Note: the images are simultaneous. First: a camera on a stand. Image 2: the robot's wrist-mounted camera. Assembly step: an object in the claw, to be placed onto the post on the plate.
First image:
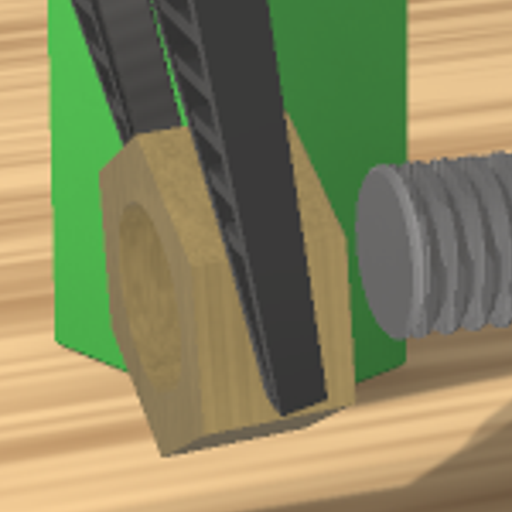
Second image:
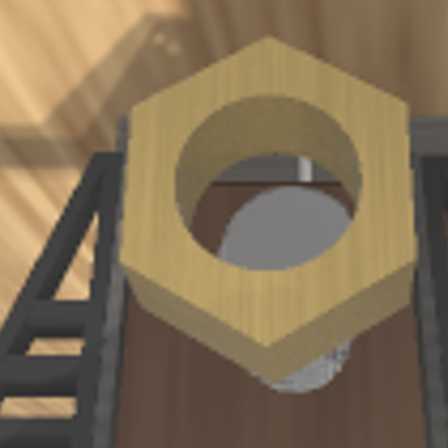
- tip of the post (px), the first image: [383, 253]
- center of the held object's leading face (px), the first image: [298, 270]
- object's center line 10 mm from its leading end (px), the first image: [189, 291]
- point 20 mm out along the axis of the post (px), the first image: [165, 278]
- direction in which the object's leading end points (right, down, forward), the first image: [0.95, -0.15, 0.29]
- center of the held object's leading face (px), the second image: [274, 231]
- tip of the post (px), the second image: [292, 254]
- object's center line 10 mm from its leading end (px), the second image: [269, 194]
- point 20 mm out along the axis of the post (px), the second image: [292, 195]
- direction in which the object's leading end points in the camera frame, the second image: [0.05, 0.56, 0.83]
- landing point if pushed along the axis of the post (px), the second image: [275, 255]
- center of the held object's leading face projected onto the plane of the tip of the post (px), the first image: [390, 259]
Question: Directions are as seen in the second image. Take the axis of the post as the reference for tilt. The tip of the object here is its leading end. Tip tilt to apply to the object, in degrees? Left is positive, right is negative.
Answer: +2°
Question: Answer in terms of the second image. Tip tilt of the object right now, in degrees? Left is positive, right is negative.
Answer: -2°
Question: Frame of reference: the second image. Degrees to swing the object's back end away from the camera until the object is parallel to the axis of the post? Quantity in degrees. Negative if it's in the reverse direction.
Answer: -4
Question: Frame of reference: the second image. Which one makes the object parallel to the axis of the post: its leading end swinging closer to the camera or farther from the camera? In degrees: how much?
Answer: farther, 4°
